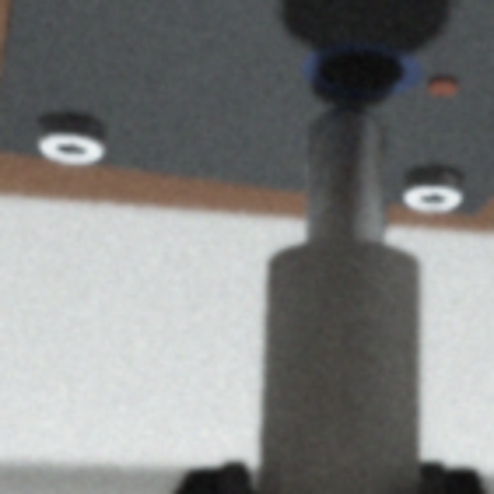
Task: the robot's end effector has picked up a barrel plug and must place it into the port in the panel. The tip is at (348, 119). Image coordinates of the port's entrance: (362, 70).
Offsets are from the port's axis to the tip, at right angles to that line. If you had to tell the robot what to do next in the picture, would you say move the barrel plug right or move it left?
I'd say move it right.
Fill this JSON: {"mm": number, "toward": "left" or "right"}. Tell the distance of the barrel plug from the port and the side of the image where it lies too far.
{"mm": 0.8, "toward": "left"}
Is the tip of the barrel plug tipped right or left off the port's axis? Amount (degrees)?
1 degree left
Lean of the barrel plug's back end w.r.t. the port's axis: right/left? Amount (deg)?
1 degree right
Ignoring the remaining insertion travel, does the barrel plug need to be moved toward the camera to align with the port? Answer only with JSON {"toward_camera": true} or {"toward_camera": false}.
{"toward_camera": true}
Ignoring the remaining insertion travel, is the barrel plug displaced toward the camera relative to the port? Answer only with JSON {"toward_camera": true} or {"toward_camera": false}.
{"toward_camera": false}
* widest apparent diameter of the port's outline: 86 px
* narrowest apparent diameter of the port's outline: 39 px
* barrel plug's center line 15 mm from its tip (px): (343, 323)
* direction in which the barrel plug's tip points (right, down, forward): [-0.02, -0.92, 0.38]
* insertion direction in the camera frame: [-0.01, -0.92, 0.38]
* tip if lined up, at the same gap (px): (361, 86)
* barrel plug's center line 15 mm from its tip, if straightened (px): (340, 323)
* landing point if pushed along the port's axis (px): (349, 103)
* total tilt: 1 degree
